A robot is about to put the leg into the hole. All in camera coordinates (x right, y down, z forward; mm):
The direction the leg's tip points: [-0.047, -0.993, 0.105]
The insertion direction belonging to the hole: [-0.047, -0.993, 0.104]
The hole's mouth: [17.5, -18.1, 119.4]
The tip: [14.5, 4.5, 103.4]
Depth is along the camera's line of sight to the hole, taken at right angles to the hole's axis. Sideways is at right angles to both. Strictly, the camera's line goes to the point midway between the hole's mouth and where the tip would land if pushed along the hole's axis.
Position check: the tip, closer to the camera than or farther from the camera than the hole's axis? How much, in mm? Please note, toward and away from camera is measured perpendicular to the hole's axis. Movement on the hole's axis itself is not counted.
Closer, 14 mm
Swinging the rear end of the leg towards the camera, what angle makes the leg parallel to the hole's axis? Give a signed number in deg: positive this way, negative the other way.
0
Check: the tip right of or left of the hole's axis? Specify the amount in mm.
Left, 2 mm
